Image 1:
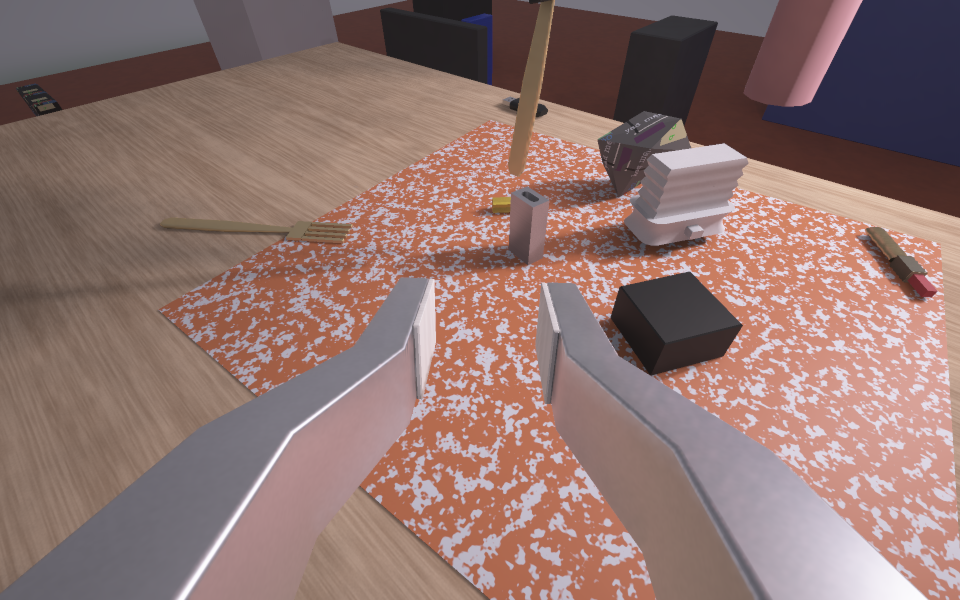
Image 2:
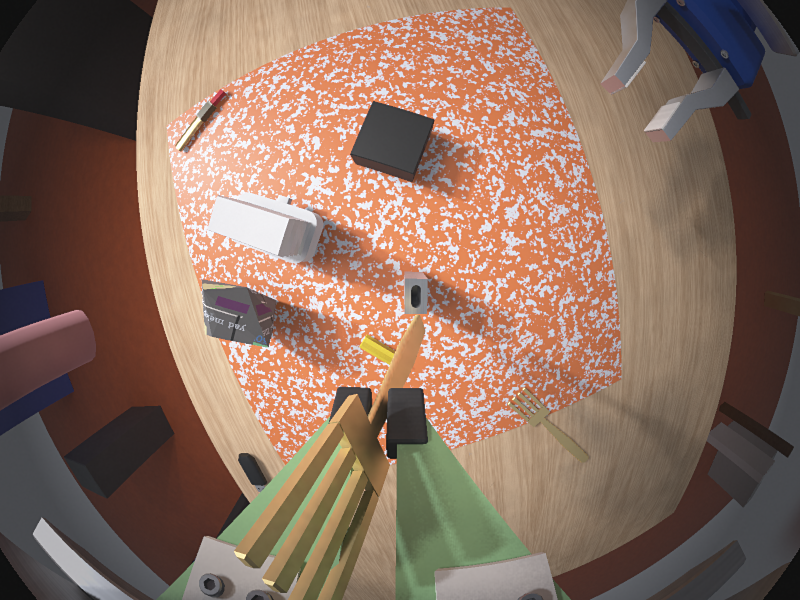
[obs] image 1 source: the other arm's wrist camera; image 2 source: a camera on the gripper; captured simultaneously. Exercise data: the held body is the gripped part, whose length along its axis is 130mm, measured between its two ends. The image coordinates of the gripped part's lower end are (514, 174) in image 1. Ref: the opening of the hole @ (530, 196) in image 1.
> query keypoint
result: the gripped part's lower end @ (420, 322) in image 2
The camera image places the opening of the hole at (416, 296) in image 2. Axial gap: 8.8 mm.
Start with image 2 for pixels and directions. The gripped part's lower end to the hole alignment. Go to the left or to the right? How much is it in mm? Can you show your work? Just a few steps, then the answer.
Leading end at (420, 322), hole at (416, 296)
Gap along the axis ≈ 8.8 mm
Pushed straight in, it lands at (419, 318)
Its miss has a component of 4.0 px to the right
Scale that way ≈ 1.92 px/mm
Offset = 4.0 / 1.92 = 2.1 mm
Final answer: left, 2.1 mm

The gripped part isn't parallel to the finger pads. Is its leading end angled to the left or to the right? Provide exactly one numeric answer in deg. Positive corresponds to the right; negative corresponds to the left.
10

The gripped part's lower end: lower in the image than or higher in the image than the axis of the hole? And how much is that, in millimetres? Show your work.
Leading end at (420, 322), hole at (416, 296)
Gap along the axis ≈ 8.8 mm
Pushed straight in, it lands at (419, 318)
Its miss has a component of 21.4 px toward the bottom of the picture
Scale that way ≈ 1.88 px/mm
Offset = 21.4 / 1.88 = 11.4 mm
Final answer: lower, 11.4 mm

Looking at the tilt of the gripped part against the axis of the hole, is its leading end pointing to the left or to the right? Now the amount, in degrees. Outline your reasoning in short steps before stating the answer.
Leading end at (420, 322)
50 mm back along its center line: (404, 359)
If it were straight, that would be at (430, 361)
The difference has a component of 25.8 px to the left
At about 3.0 px/mm, that's 25.8 / 3.0 = 8.6 mm
Its back end leans asin(8.6 / 50) = 10° that way, so its leading end points to the right
Final answer: right, 10°

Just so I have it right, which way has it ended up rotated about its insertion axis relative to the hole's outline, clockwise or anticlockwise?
Anticlockwise

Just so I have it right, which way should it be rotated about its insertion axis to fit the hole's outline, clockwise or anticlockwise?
Clockwise

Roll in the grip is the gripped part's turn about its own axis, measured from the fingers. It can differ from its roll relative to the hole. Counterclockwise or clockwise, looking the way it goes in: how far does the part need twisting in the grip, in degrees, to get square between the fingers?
clockwise, 20 degrees

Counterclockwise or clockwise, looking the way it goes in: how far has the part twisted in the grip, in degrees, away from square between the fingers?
counterclockwise, 20 degrees

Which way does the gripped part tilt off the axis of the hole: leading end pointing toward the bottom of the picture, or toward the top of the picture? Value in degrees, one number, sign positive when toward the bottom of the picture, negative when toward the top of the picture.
0
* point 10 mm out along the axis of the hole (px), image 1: (531, 179)
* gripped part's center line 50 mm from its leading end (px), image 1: (534, 73)
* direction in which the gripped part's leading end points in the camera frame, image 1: [-0.13, 0.77, 0.63]
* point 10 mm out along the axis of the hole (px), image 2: (417, 300)
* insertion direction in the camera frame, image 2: [0.01, -0.19, 0.98]
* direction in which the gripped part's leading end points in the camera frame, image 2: [0.18, -0.17, 0.97]
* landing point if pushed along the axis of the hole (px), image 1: (513, 189)

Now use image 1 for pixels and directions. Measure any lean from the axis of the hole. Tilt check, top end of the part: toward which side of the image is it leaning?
Right
